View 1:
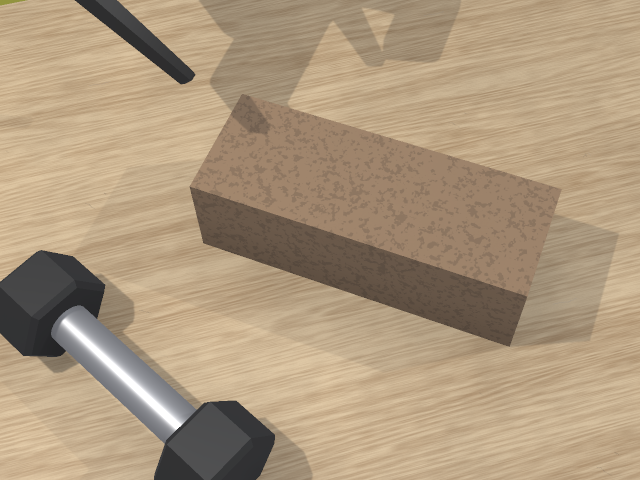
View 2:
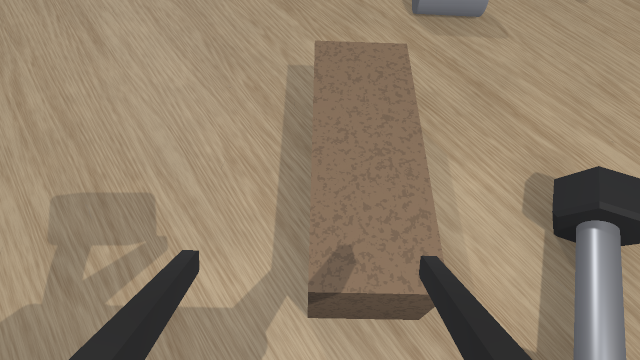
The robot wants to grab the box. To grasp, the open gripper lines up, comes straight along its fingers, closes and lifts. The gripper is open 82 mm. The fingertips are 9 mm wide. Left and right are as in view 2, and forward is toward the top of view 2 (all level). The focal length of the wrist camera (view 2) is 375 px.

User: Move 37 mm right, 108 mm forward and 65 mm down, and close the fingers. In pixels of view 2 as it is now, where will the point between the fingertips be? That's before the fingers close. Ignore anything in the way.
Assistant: [366, 140]

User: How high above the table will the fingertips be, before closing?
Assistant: 55 mm

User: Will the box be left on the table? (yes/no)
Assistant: no

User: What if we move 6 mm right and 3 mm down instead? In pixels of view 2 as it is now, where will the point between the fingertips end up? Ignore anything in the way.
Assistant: [326, 265]

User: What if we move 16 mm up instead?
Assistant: [310, 246]

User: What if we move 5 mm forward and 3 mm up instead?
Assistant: [310, 246]
